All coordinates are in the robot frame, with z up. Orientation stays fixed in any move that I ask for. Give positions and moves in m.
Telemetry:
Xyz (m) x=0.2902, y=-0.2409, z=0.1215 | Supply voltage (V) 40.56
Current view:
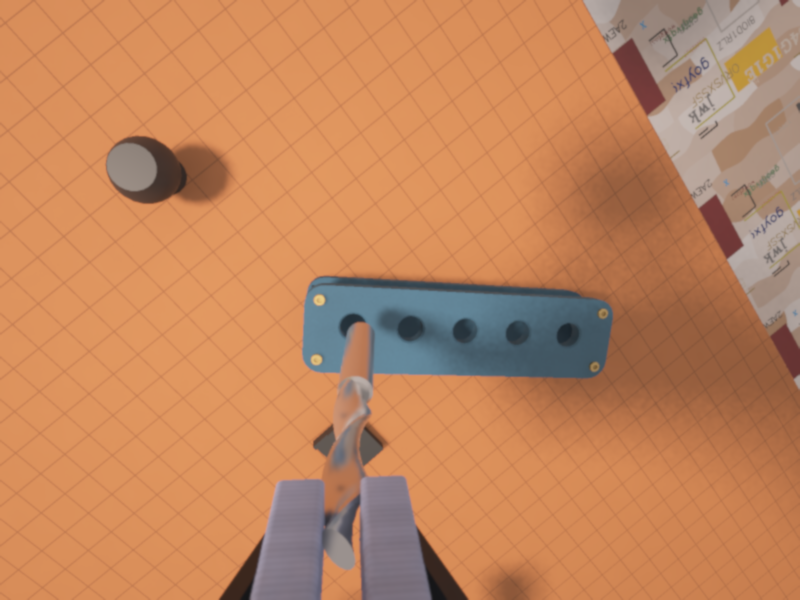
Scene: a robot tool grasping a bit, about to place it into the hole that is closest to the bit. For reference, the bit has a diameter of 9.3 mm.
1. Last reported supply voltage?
40.56 V
